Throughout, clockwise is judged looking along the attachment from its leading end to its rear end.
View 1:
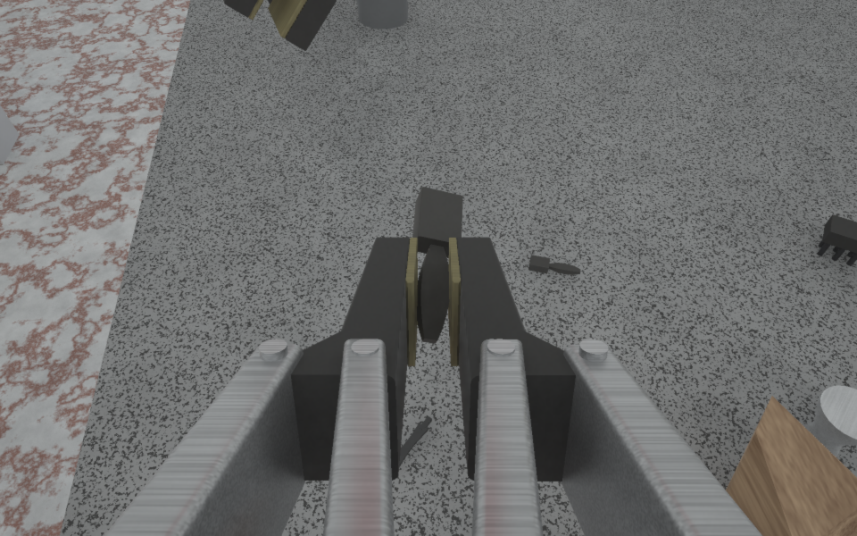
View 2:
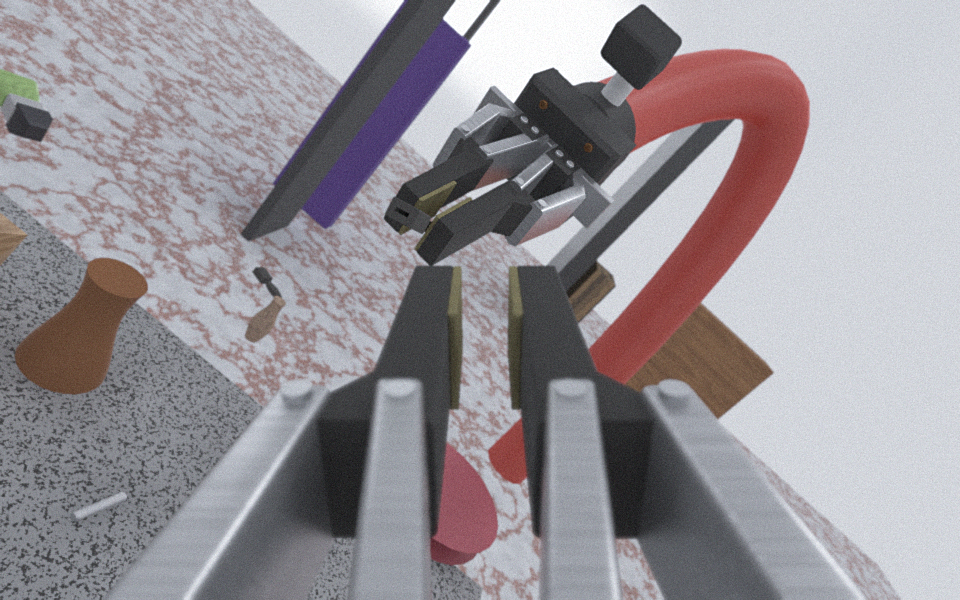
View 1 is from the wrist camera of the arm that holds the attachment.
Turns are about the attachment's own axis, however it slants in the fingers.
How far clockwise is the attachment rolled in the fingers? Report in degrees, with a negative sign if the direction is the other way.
-16

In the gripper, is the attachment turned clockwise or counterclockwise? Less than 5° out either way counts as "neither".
Counterclockwise
